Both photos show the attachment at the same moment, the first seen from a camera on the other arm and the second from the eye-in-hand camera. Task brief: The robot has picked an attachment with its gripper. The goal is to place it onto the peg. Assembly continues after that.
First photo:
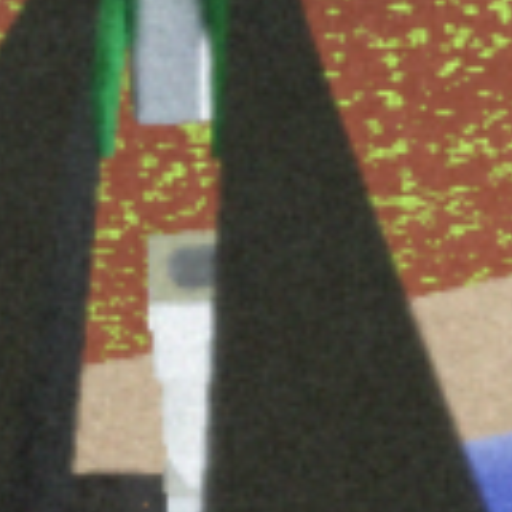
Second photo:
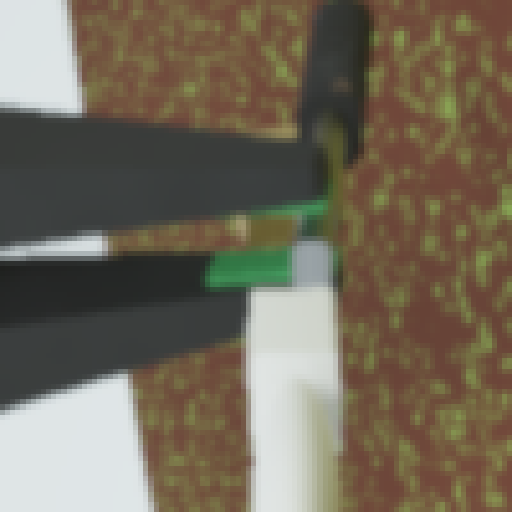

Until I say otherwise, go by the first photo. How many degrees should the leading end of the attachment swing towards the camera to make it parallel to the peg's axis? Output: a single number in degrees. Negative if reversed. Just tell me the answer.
-4
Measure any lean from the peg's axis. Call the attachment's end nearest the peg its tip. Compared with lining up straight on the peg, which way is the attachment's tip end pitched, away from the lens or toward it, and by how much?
Toward the lens, 4°
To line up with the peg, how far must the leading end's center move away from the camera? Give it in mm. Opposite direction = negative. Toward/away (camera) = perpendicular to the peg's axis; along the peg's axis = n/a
0.5
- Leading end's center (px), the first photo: [208, 266]
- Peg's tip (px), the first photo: [173, 104]
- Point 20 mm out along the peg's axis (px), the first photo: [178, 221]
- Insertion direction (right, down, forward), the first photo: [0.00, -0.77, -0.64]
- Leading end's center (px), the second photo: [294, 337]
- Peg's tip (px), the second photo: [311, 268]
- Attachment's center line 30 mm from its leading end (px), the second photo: [296, 460]
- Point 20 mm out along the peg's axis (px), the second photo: [303, 332]
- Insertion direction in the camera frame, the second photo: [0.00, -0.57, 0.82]
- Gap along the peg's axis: 28.0 mm
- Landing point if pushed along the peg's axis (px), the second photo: [306, 248]
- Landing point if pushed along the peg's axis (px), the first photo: [204, 107]
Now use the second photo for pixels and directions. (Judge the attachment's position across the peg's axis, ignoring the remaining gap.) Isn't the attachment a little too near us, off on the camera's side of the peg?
Yes
